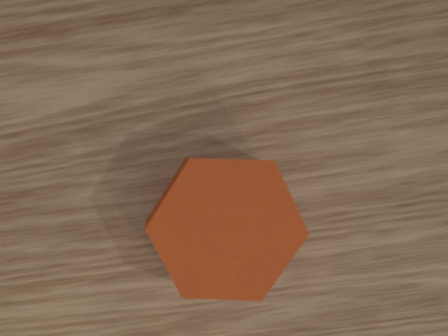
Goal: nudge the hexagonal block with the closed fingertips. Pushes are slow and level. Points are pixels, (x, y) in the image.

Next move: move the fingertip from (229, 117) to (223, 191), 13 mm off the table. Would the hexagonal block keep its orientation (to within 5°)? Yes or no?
Yes
